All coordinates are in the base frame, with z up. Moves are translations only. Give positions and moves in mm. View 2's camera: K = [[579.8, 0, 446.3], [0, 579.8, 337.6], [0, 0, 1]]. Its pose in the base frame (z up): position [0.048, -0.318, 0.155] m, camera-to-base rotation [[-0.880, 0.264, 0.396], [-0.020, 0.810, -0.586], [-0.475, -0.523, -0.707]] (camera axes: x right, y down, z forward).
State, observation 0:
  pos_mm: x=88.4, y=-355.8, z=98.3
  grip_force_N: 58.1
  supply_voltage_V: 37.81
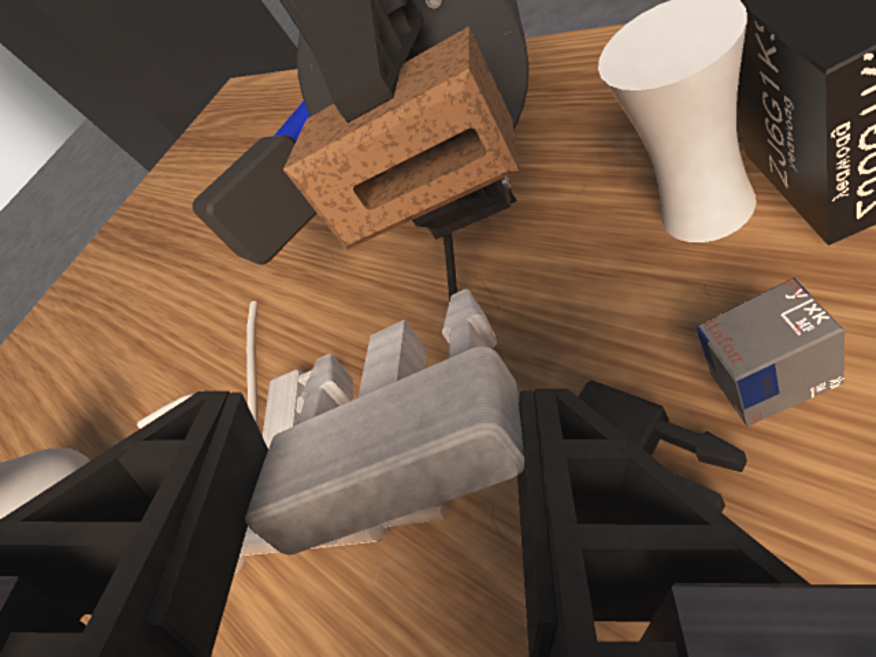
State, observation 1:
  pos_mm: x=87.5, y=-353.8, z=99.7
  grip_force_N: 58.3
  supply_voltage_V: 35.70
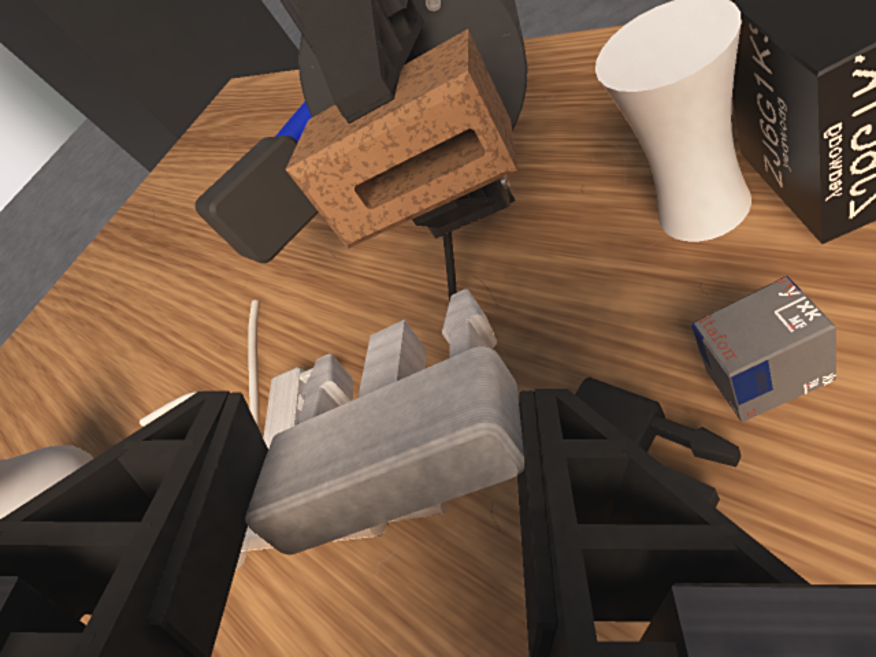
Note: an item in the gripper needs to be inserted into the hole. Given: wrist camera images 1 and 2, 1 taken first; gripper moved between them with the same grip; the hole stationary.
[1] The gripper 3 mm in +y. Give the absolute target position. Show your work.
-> Now at x=87.5, y=-353.8, z=99.7
Move by x=0.0, y=3.0, z=0.0
x: 87.5 + 0.0 = 87.5
y: -353.8 + 3.0 = -350.8
z: 99.7 + 0.0 = 99.7
Answer: x=87.5, y=-350.8, z=99.7
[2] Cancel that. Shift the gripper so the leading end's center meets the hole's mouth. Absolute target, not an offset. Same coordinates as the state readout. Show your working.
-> Now at x=87.5, y=-353.8, z=99.7
Move by x=6.2, y=-58.1, z=-10.7
x: 87.5 + 6.2 = 93.7
y: -353.8 - 58.1 = -411.9
z: 99.7 - 10.7 = 89.0
Answer: x=93.7, y=-411.9, z=89.0
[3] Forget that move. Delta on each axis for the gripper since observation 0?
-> x=-0.9, y=2.0, z=1.4
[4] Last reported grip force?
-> 58.3 N
